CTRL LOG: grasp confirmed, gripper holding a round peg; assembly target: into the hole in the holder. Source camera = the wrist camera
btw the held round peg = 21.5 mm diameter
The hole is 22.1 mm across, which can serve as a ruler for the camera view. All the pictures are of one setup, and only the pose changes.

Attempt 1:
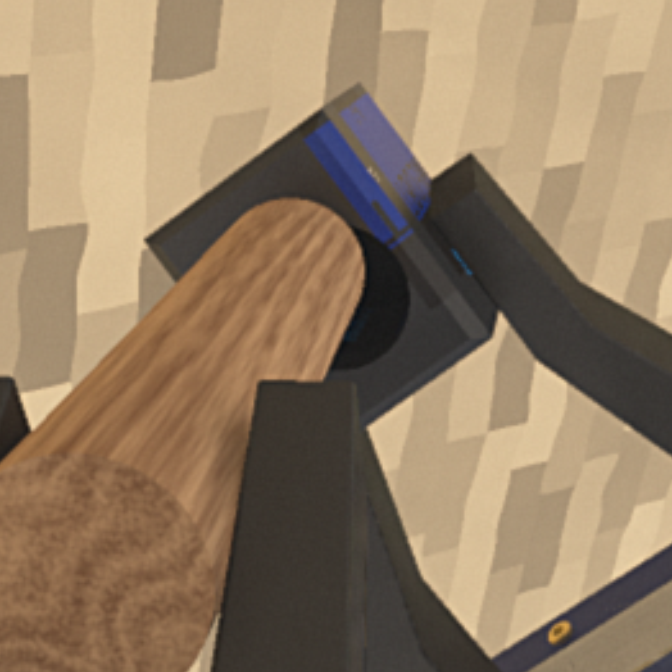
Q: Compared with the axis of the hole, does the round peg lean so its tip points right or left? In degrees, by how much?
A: Left, 2.6°
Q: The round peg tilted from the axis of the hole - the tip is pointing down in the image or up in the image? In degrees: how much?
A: Down, 0.1°
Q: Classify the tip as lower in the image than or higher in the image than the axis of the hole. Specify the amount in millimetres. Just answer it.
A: Higher, 4.1 mm
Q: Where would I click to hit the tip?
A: [291, 270]
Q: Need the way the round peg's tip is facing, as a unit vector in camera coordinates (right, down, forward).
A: [0.02, -0.10, 0.99]

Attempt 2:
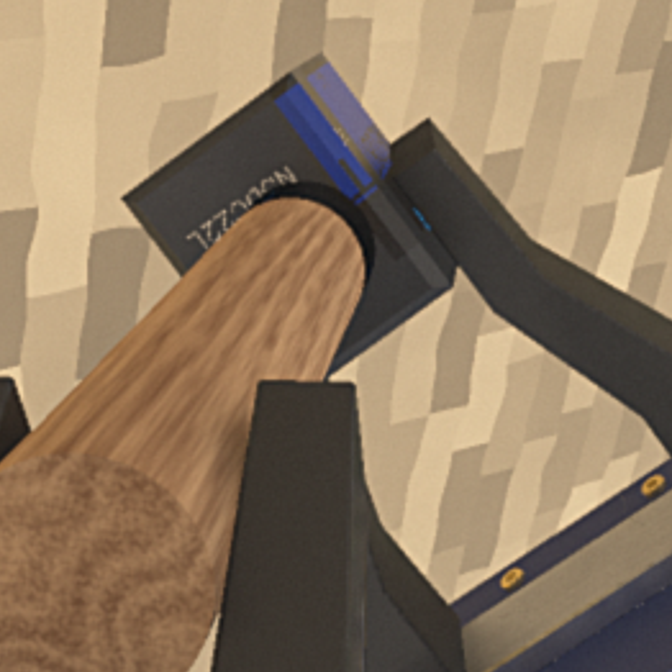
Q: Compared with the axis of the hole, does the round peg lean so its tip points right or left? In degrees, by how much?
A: 0.0°
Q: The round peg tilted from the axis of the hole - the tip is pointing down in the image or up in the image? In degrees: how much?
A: 0.0°
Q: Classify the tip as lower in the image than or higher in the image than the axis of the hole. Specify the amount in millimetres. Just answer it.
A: 0.0 mm
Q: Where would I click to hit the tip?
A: [291, 270]
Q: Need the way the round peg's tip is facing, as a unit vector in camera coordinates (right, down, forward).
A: [0.02, -0.10, 0.99]

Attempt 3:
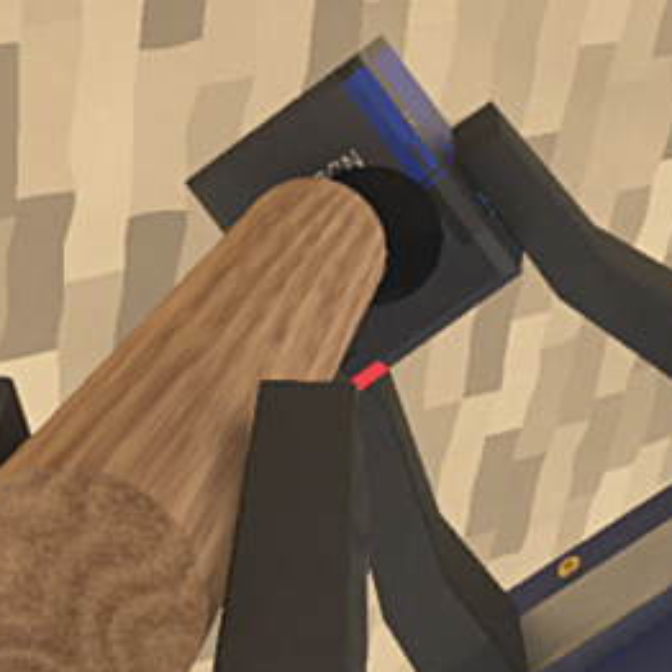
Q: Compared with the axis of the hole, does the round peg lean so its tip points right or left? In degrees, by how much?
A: Right, 1.4°
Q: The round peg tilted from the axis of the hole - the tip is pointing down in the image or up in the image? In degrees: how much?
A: Up, 1.5°
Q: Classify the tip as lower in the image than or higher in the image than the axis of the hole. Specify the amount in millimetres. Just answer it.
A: Higher, 0.2 mm
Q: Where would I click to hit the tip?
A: [312, 249]
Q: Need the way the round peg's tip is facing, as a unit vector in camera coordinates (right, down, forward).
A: [0.06, -0.14, 0.99]

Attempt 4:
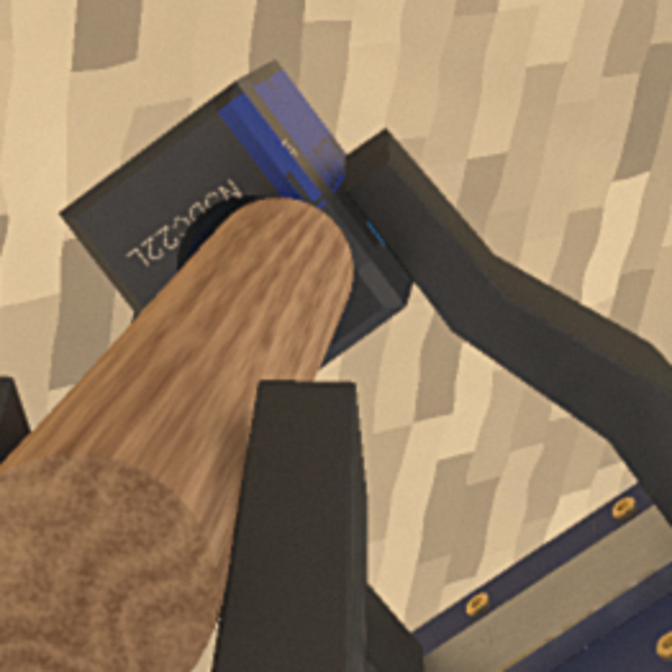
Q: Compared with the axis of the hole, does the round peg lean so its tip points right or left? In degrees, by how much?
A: Left, 1.0°
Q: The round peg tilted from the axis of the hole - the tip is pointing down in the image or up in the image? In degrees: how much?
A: 0.0°
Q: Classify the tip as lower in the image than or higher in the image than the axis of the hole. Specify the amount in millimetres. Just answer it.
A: Higher, 0.4 mm
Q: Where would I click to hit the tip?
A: [280, 270]
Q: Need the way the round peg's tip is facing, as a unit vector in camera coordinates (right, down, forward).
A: [0.01, -0.10, 0.99]

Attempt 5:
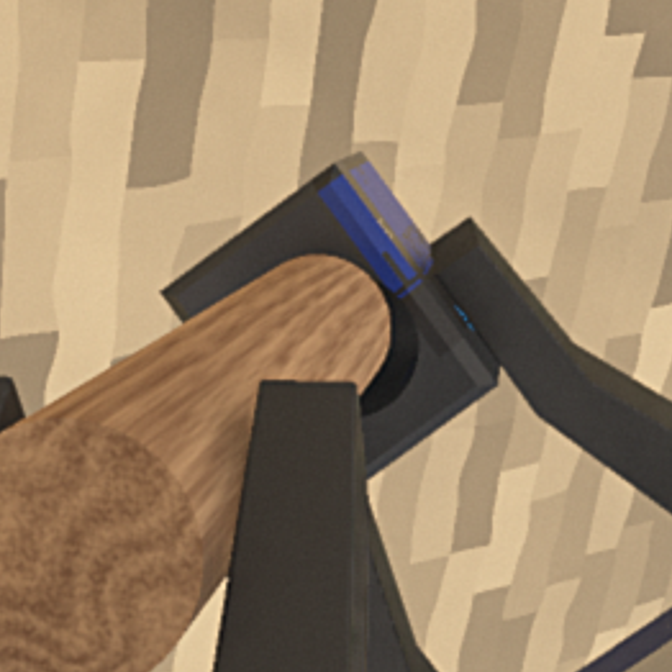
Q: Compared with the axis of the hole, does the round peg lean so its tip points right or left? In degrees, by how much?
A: Right, 2.0°
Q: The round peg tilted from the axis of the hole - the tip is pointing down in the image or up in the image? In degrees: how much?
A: Down, 0.1°
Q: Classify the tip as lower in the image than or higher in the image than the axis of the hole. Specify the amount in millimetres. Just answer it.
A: Higher, 4.2 mm
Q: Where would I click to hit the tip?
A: [317, 328]
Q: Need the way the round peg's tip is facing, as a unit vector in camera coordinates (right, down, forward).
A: [0.06, 0.00, 1.00]

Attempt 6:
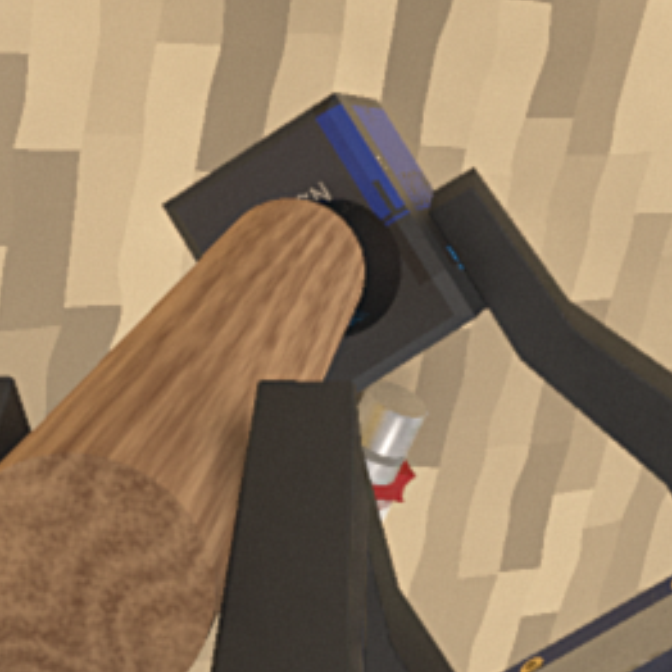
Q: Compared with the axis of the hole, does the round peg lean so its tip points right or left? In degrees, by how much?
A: Left, 4.9°
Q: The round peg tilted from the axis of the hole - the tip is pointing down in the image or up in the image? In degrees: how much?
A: Up, 8.0°
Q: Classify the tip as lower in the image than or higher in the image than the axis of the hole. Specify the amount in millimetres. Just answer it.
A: Higher, 1.0 mm
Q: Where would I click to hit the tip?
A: [291, 270]
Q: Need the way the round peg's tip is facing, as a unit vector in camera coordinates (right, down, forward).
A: [0.02, -0.10, 0.99]

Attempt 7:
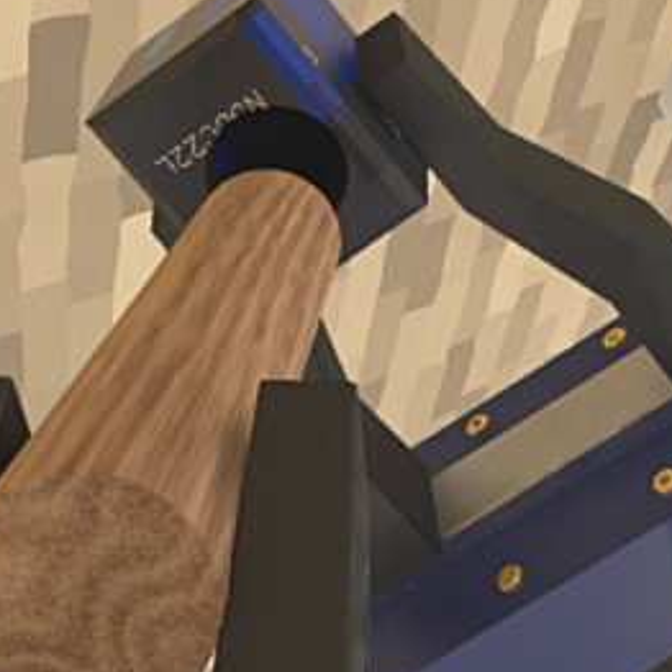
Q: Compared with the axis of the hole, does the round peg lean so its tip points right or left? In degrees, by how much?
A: Right, 3.3°
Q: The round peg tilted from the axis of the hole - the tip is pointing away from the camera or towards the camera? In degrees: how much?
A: Away, 8.2°
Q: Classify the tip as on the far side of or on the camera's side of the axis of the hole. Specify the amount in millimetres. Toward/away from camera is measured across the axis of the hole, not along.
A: Far side, 5.4 mm
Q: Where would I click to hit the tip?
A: [267, 241]
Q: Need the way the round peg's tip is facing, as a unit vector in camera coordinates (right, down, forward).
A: [-0.01, -0.15, 0.99]

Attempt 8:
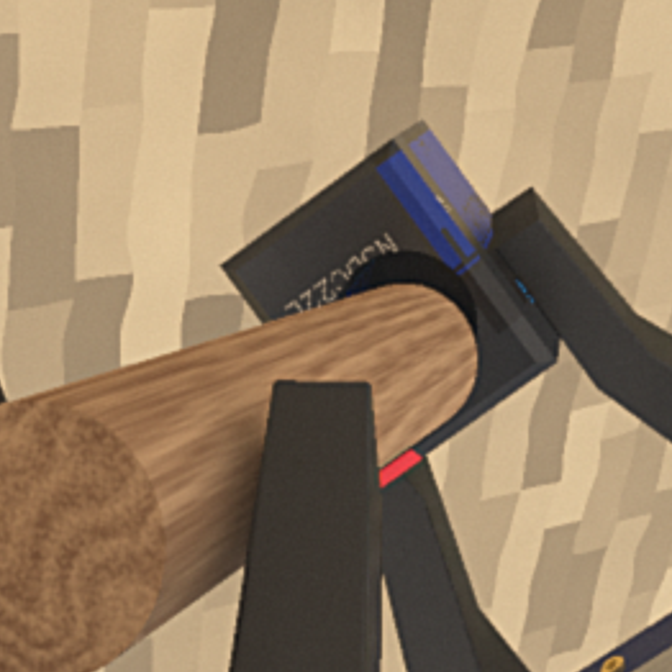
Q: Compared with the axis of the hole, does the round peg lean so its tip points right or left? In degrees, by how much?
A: Right, 7.1°
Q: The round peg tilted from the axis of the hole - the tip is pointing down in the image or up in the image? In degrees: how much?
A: Down, 5.6°
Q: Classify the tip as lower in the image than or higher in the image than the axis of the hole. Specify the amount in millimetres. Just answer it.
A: Lower, 3.1 mm
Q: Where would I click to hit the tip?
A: [405, 358]
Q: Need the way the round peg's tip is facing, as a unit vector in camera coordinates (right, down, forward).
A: [0.20, 0.04, 0.98]
